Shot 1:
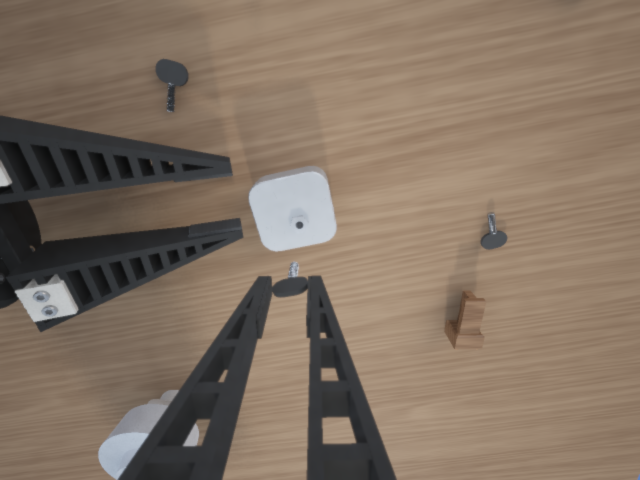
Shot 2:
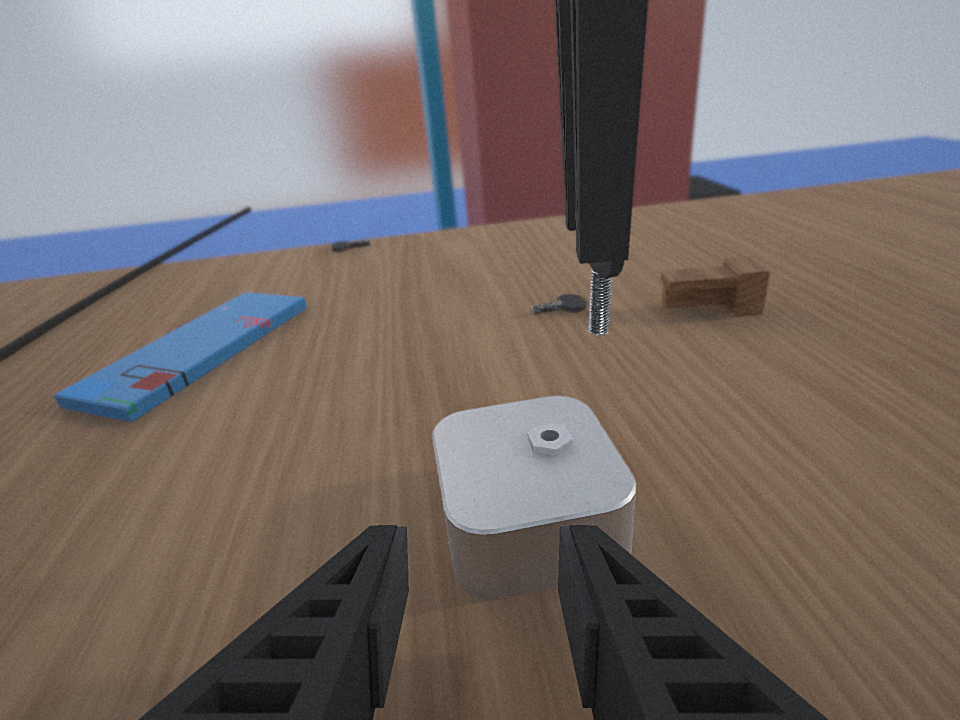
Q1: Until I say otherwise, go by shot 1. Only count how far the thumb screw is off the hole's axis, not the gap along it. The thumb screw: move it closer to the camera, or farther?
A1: Closer

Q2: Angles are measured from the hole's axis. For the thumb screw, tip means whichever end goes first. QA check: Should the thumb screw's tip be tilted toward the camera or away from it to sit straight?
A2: The tip should be tilted 2° away from the camera.

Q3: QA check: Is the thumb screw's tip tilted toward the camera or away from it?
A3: The tip is tilted 2° toward the camera.

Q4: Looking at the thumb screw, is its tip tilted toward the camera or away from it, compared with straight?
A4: toward
